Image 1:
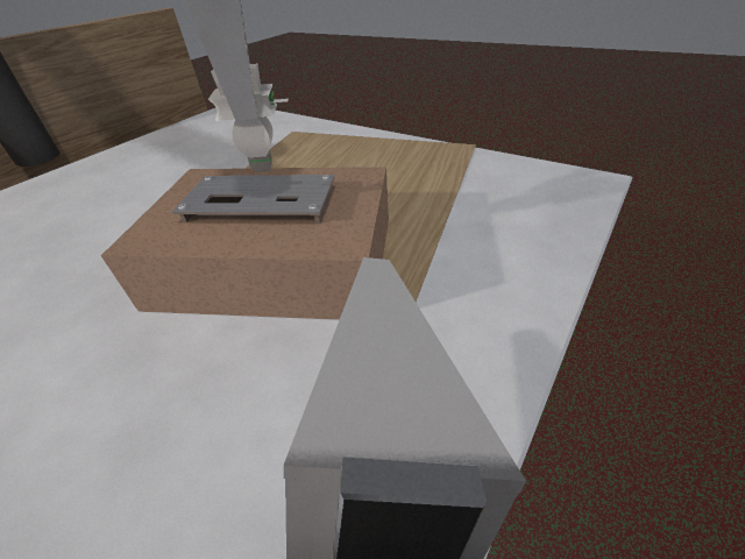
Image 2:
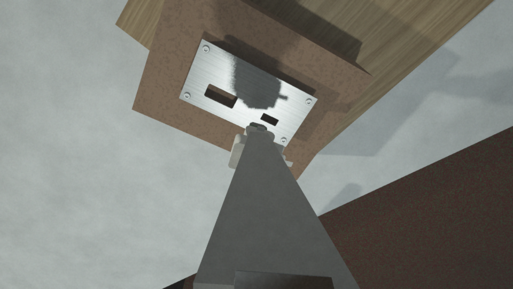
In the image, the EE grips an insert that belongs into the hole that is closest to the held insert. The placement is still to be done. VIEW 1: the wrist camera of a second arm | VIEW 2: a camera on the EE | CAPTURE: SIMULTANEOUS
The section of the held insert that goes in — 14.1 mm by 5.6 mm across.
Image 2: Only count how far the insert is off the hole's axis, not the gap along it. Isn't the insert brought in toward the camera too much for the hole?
Yes

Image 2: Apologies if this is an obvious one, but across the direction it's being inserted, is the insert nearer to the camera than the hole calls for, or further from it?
nearer

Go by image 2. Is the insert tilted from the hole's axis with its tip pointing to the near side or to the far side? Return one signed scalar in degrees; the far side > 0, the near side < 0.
-2
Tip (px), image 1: [263, 170]
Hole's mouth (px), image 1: [287, 198]
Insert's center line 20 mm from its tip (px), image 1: [255, 140]
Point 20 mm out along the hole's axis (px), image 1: [280, 171]
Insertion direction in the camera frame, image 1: [0.07, 0.75, 0.66]
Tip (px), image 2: [257, 125]
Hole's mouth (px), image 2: [269, 119]
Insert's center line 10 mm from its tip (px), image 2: [257, 131]
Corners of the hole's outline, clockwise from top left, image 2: [263, 112], [279, 120], [275, 126], [259, 119]
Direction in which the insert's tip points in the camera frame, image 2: [0.02, -0.54, 0.84]
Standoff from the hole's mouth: 21 mm
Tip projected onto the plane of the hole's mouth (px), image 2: [257, 114]
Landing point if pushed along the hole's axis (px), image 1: [271, 198]

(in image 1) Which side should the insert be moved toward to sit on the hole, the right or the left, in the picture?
right

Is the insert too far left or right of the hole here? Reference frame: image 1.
left

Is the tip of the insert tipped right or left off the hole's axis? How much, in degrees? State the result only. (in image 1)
0 deg
